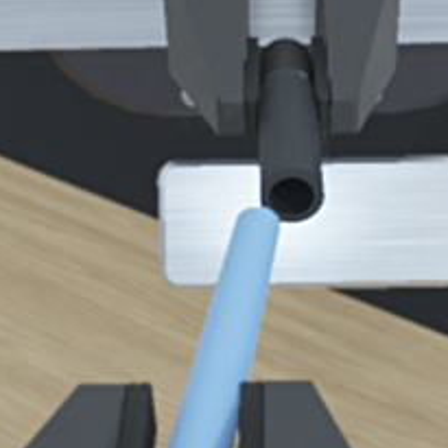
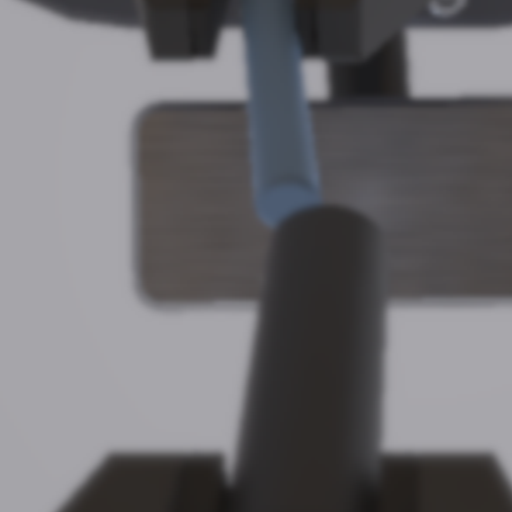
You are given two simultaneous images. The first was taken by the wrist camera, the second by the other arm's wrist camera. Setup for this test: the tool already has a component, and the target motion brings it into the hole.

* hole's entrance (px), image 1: (291, 196)
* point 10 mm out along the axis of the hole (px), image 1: (294, 248)
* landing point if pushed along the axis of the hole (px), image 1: (258, 164)
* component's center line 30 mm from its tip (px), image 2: (268, 12)
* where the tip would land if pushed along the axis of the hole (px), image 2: (273, 308)
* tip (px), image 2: (288, 206)
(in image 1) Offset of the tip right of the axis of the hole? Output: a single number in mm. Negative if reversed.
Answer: -3.7
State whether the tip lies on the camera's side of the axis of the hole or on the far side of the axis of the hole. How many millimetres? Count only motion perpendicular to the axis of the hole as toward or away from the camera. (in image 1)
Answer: camera's side, 4.5 mm
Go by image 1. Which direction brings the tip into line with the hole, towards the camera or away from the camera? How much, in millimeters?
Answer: away, 4.5 mm
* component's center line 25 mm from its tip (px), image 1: (212, 403)
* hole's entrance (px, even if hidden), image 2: (328, 254)
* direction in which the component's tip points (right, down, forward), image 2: [0.14, 0.56, -0.82]
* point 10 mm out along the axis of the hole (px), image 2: (337, 165)
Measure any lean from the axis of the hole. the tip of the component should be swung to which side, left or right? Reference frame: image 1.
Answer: left
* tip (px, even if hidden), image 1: (258, 222)
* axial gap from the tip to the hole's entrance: 11.4 mm
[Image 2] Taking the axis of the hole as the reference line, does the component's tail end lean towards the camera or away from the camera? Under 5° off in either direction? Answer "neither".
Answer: neither
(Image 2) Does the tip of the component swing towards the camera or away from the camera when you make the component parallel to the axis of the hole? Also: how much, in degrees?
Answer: away, 1°
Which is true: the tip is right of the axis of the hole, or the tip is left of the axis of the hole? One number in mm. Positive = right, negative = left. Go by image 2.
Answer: -3.0
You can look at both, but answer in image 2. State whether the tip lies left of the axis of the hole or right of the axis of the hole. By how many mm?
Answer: left, 3.0 mm
